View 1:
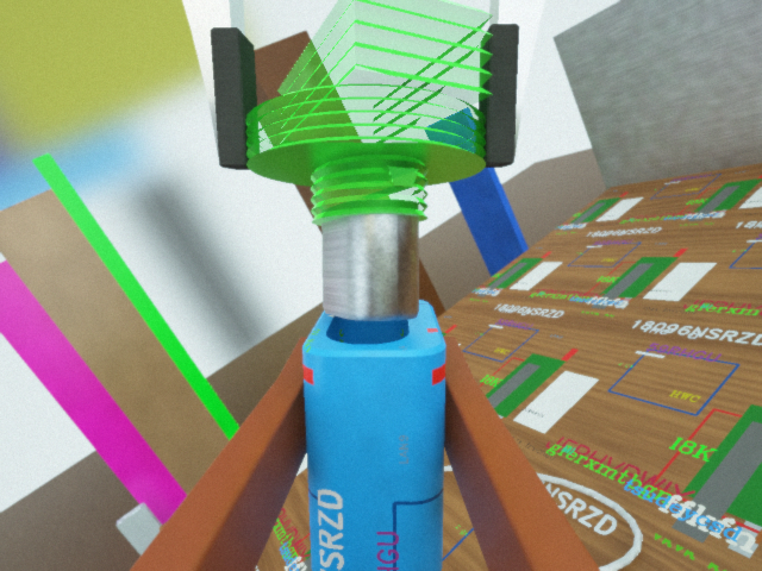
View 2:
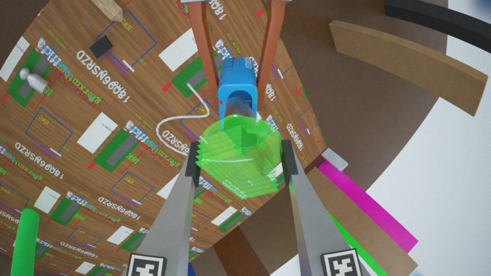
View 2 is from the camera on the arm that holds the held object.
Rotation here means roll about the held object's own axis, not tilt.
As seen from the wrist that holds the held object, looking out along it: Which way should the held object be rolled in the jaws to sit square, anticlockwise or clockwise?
clockwise
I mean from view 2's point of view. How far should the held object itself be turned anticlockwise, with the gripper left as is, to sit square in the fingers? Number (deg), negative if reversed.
-26
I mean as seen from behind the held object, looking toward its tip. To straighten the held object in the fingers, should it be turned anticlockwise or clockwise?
clockwise
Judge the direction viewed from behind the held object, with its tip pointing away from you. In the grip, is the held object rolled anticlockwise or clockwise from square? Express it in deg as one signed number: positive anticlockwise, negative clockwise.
26
